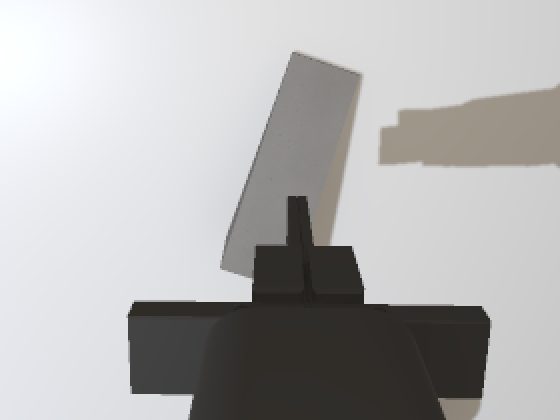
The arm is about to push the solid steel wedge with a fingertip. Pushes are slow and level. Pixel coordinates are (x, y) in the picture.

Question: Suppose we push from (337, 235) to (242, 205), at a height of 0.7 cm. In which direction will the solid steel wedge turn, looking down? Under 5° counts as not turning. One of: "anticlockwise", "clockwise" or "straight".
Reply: clockwise
